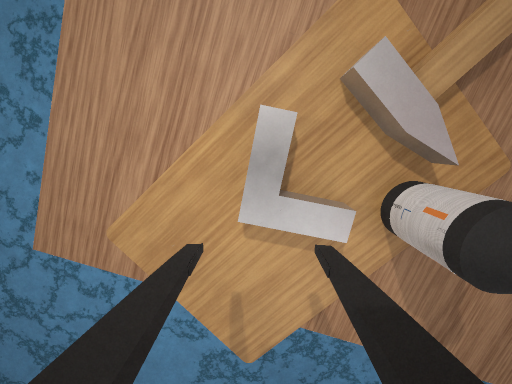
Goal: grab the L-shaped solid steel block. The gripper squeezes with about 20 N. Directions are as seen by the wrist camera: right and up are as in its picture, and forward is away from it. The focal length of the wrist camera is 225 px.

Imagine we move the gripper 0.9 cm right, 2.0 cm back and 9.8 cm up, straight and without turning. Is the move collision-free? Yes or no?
Yes

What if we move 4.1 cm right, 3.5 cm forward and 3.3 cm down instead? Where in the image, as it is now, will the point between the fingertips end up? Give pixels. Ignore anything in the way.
[320, 284]

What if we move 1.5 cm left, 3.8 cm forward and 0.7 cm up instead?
[236, 223]

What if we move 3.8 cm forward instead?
[258, 233]

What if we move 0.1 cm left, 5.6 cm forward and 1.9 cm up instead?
[257, 204]

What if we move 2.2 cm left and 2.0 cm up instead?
[215, 207]

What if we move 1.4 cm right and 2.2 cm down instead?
[285, 292]

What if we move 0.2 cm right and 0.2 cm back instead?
[262, 249]
